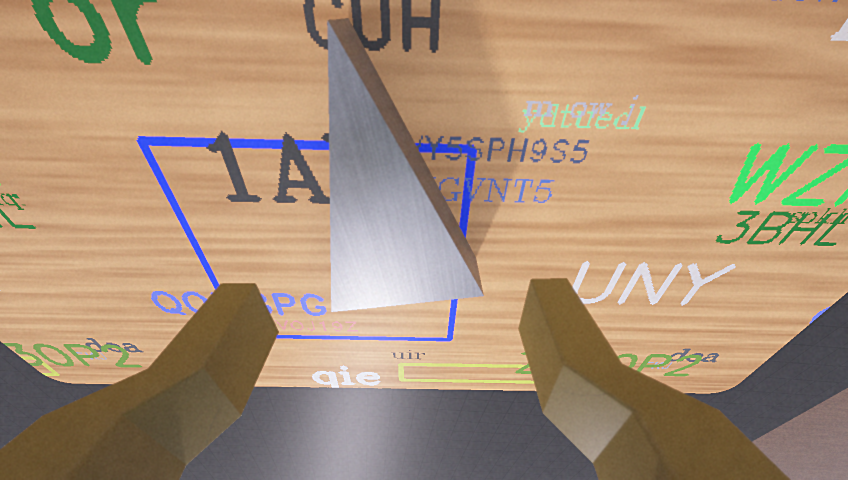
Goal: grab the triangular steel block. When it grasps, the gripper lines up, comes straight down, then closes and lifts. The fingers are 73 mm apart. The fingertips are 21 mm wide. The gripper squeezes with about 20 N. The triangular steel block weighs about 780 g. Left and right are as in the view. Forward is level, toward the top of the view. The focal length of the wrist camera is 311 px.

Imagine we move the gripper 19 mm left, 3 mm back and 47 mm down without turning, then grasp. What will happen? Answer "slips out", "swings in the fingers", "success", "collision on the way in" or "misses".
collision on the way in

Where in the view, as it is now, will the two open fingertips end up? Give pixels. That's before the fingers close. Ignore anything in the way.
[269, 226] and [445, 223]
